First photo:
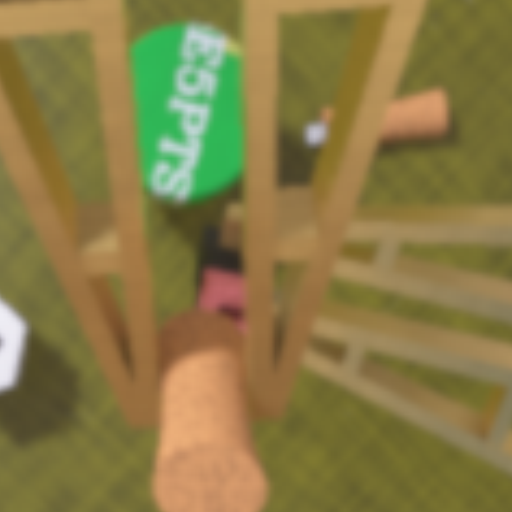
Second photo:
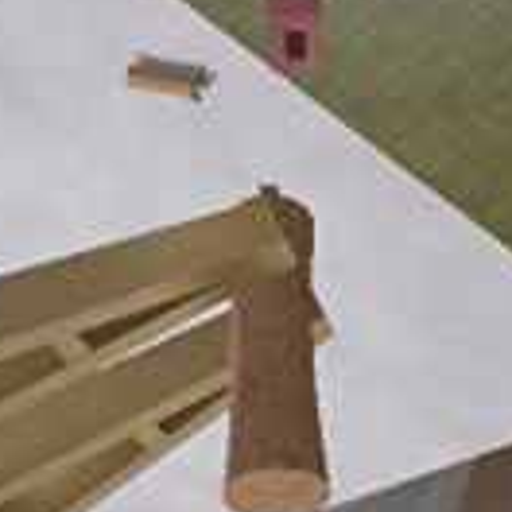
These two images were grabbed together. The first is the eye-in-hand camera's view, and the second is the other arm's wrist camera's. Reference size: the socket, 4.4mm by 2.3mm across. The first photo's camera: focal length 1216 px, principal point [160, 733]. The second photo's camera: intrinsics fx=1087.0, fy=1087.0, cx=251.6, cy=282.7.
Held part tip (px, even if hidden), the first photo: [200, 334]
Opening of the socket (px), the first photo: [232, 314]
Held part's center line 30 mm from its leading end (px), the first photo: [208, 457]
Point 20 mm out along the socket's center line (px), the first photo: [239, 379]
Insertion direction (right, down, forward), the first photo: [0.00, -0.66, 0.75]
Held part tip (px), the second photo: [267, 196]
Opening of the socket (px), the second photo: [295, 45]
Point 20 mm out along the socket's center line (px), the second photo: [301, 173]
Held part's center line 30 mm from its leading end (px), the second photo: [274, 435]
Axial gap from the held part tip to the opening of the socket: 18.0 mm
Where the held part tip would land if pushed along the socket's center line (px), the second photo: [265, 83]
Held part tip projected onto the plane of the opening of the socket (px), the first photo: [197, 277]
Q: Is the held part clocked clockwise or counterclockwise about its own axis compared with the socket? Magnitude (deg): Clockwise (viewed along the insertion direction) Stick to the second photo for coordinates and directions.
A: Hard to tell from this view: somewhere between 35° clockwise and 1° clockwise. A closer look or another angle would help.
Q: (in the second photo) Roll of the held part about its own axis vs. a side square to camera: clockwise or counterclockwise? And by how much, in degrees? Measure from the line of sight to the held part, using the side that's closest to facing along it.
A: Can't tell exactly from this view: probably between 33° clockwise and 1° counterclockwise. I'd look again from closer, or from another side.
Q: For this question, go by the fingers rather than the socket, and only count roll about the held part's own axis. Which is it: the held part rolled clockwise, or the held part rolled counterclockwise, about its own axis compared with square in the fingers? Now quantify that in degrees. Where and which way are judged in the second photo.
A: Unclear from this view: somewhere between 26° clockwise and 7° counterclockwise. A closer look or another angle would help.
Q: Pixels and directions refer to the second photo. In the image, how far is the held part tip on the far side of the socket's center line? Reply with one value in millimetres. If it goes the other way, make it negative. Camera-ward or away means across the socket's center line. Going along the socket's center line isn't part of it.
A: 5.8
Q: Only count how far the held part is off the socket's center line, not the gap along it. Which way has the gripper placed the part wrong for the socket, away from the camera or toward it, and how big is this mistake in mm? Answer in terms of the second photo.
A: Away from the camera, 5.8 mm.
